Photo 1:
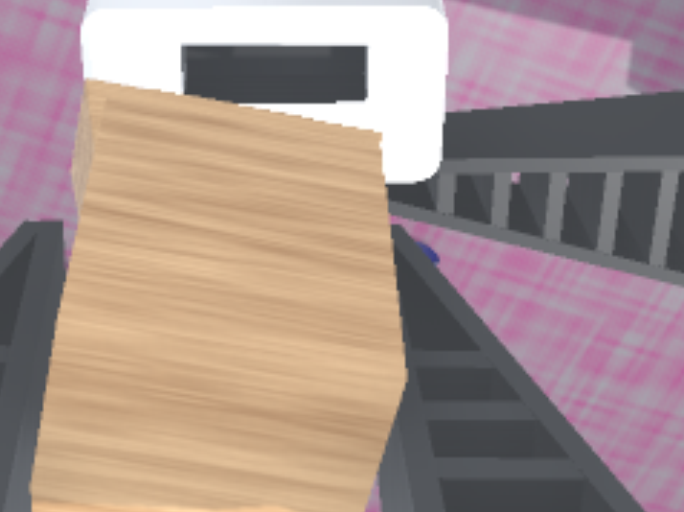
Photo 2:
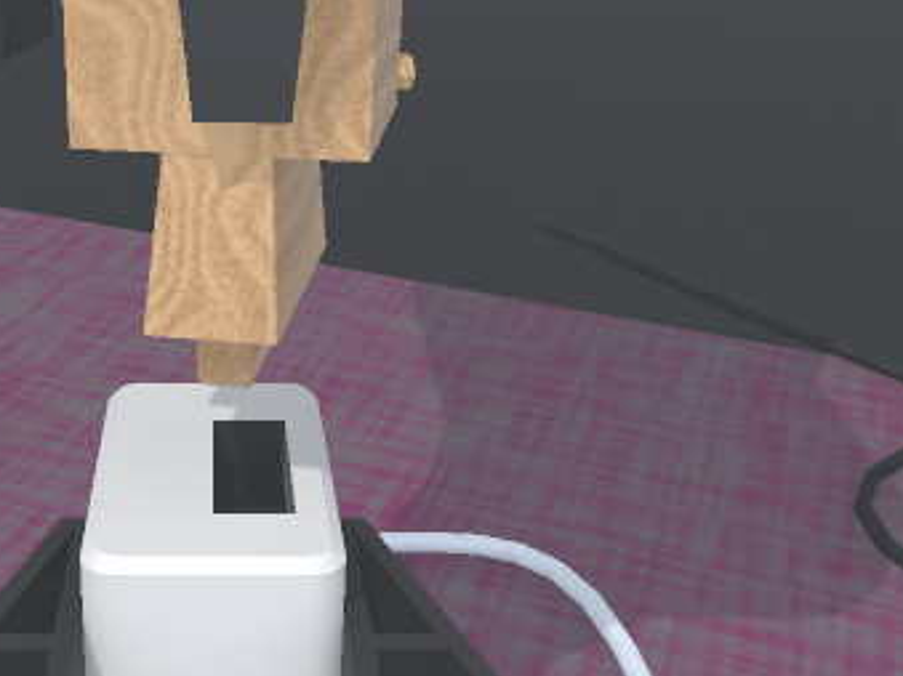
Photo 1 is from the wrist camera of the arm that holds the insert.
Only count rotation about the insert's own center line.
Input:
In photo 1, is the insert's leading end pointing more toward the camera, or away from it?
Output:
away
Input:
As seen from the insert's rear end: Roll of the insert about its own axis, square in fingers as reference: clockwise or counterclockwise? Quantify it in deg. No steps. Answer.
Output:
10 degrees clockwise
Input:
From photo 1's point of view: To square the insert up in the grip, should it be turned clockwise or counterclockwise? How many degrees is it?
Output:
10 degrees counterclockwise
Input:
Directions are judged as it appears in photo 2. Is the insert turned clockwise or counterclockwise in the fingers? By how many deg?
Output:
10 degrees clockwise
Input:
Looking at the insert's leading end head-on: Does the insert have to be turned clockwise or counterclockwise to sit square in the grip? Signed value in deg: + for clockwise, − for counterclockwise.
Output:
10
